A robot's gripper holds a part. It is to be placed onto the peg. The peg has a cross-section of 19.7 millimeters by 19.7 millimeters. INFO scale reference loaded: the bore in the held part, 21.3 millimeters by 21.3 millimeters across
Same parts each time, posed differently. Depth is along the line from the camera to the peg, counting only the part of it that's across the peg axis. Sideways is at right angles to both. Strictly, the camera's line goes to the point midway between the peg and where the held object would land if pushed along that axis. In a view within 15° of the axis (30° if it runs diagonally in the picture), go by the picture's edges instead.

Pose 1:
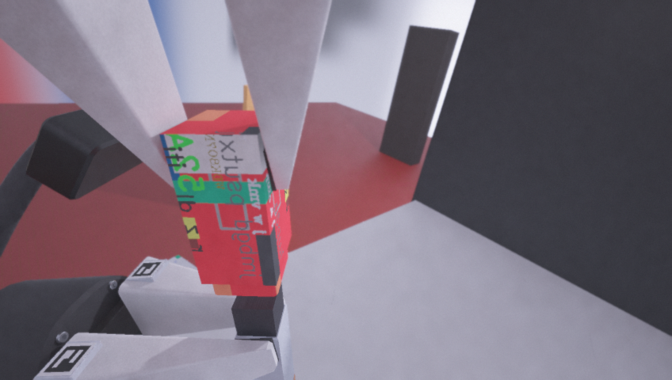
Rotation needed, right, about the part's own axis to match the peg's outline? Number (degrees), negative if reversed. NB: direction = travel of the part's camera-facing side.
0
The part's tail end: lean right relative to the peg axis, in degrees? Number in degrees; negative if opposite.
0
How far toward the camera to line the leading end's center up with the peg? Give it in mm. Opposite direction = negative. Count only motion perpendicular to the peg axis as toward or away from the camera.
0.0
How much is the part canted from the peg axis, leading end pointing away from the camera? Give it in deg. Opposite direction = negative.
0
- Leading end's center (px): [254, 273]
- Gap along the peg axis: 12.7 mm

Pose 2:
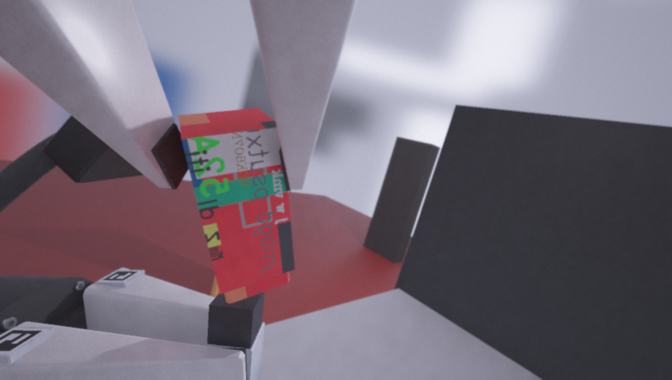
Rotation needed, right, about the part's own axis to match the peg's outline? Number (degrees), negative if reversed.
-29
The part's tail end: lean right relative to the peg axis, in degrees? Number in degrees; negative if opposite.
-11
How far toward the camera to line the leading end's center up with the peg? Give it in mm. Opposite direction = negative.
1.4
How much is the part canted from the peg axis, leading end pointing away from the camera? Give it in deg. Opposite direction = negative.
16
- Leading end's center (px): [252, 273]
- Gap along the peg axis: 10.7 mm

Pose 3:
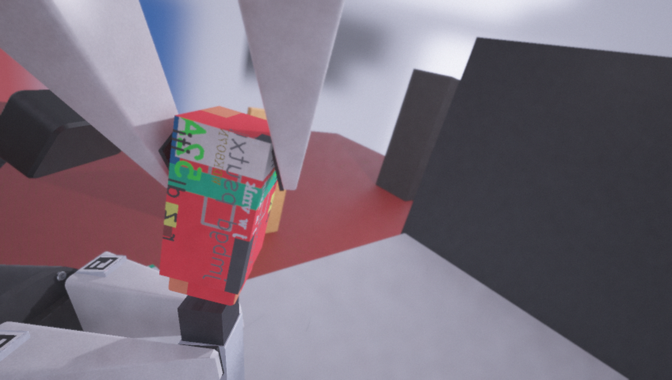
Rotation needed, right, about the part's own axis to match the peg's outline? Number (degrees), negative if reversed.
-2
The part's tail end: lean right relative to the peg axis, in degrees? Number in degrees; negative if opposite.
10
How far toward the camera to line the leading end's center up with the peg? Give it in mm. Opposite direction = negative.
0.4
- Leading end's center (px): [214, 277]
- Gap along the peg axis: 9.5 mm

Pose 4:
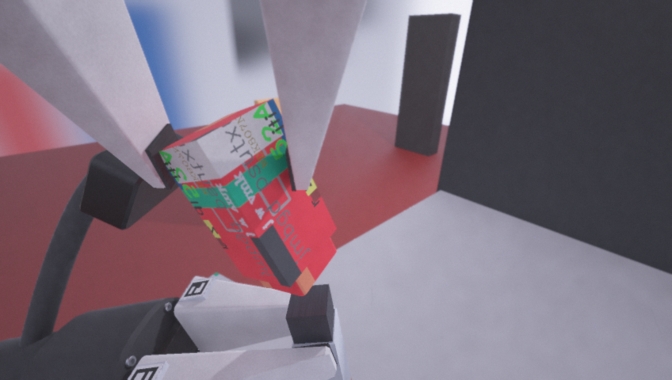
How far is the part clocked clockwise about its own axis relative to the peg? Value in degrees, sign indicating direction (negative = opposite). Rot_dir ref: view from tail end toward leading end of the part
31
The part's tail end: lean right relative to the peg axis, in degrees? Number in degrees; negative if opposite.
-13
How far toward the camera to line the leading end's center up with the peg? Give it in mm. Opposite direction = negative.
0.5
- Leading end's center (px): [300, 268]
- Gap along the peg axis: 20.2 mm

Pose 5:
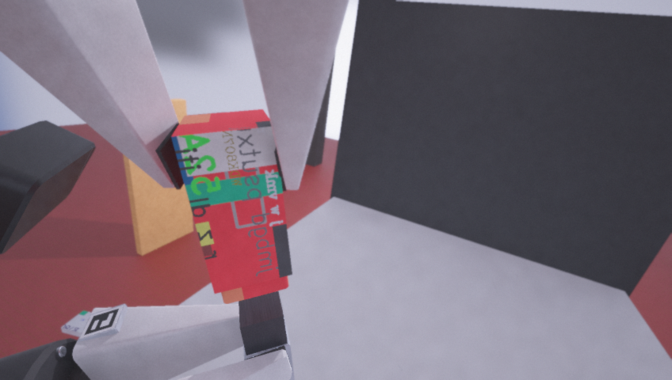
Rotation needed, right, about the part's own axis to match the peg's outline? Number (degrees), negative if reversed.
-1
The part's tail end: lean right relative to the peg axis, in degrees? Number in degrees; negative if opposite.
0
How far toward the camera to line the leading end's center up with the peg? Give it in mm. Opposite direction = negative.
4.6
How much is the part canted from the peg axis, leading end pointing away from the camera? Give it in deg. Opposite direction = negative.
-1
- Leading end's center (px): [254, 275]
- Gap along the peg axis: 14.8 mm

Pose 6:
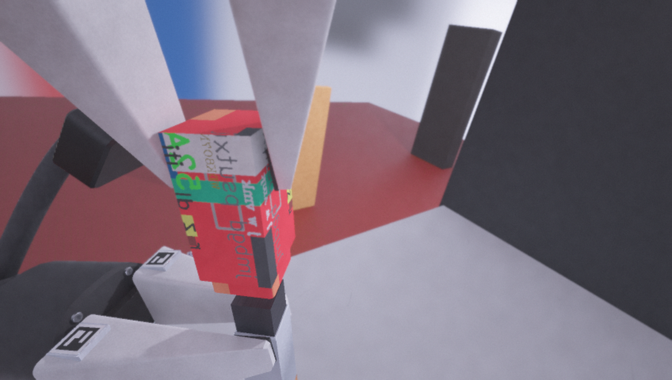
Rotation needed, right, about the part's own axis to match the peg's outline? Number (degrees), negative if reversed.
0
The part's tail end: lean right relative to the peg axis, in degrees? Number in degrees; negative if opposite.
0
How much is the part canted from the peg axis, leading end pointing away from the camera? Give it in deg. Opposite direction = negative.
0
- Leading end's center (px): [255, 273]
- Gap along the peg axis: 11.4 mm

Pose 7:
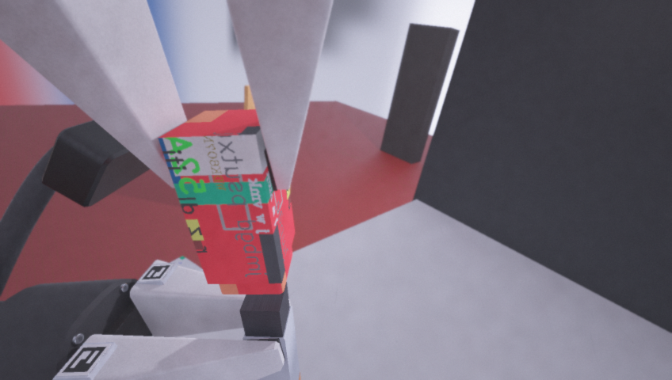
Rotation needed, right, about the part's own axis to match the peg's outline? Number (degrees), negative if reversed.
-1
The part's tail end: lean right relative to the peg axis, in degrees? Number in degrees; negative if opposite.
-2
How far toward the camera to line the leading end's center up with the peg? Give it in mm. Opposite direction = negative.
-2.6
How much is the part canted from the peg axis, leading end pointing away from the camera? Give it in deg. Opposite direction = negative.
0
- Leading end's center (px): [259, 272]
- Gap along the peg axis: 18.3 mm

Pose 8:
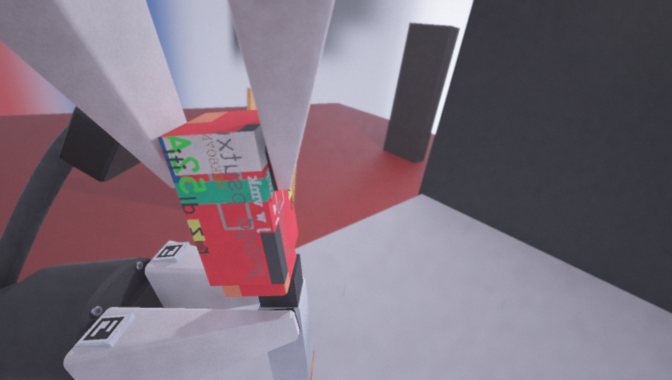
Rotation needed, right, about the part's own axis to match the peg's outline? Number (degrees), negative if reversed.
0
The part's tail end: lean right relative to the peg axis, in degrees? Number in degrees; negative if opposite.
-2
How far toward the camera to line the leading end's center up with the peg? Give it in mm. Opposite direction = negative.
-10.2
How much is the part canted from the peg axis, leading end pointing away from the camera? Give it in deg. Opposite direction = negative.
-1
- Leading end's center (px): [263, 274]
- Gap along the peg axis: 5.6 mm
